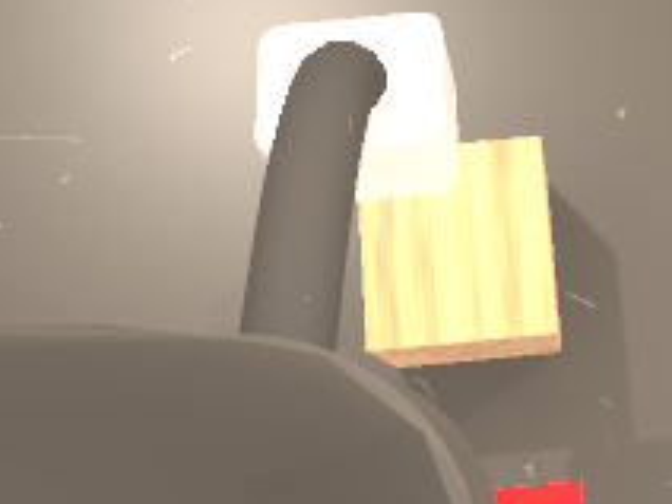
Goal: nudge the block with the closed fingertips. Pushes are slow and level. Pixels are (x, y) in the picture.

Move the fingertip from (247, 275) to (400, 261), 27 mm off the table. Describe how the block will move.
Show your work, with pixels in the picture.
In the picture, it goes mostly right.
The center of mass is at (464, 257).
The push's line passes through the center of mass.
Pushing right, through the center of mass, slides it with almost no turn.
Answer: It slides along with almost no turn.
